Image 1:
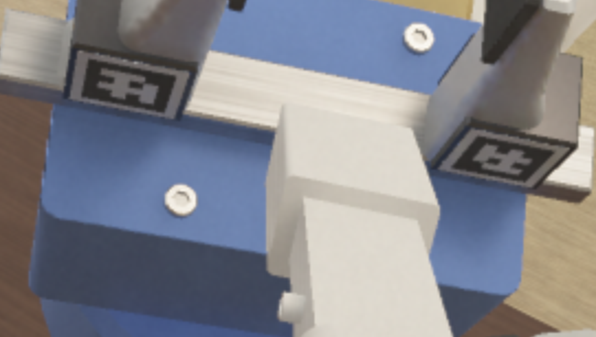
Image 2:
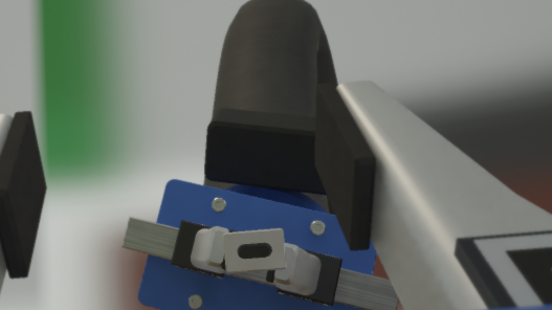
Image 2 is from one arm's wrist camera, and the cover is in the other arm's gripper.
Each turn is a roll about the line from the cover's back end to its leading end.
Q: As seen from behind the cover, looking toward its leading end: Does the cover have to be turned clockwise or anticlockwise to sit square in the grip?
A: Anticlockwise

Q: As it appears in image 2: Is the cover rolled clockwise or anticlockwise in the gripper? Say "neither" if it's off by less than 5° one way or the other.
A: Anticlockwise

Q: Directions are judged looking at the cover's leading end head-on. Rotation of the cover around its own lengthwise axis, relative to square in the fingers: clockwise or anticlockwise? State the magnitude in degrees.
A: Anticlockwise, 19°
